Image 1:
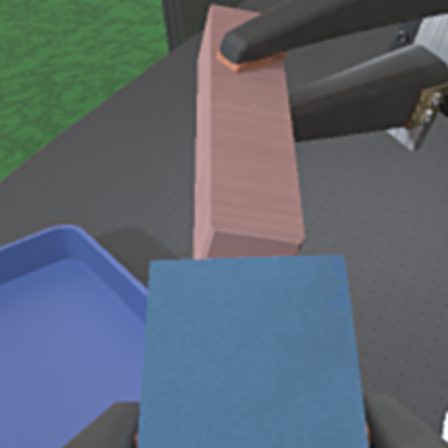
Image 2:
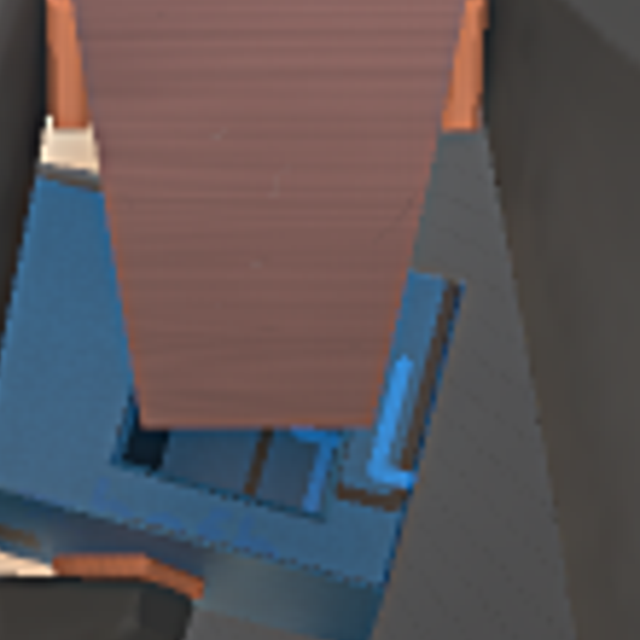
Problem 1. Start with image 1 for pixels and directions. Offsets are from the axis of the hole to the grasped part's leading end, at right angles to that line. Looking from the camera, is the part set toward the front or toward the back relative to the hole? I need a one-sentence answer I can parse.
It is set toward the back.

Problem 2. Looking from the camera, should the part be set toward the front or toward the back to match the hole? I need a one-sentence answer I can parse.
It should be set toward the front.

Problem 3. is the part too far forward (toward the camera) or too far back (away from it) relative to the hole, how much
too far back, 1.0 mm
